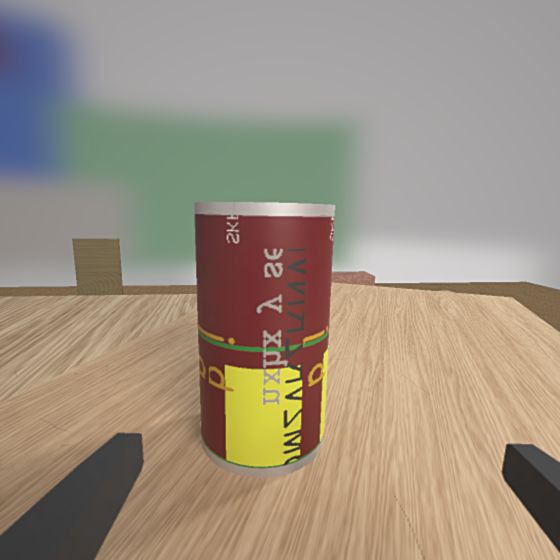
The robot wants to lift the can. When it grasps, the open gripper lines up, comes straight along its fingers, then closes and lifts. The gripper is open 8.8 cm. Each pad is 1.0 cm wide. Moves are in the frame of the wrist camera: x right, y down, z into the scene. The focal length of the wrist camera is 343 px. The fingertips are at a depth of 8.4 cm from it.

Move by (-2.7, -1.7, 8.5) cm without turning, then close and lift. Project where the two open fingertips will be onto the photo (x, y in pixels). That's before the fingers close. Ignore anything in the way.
(157, 328) and (335, 332)

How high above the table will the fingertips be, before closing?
6.1 cm

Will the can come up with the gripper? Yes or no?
Yes

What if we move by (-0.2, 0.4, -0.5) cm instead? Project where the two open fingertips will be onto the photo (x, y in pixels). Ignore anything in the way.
(126, 476) and (510, 487)

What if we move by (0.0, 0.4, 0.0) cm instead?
(141, 464) and (502, 475)

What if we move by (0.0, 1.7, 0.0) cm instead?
(143, 518) and (503, 529)
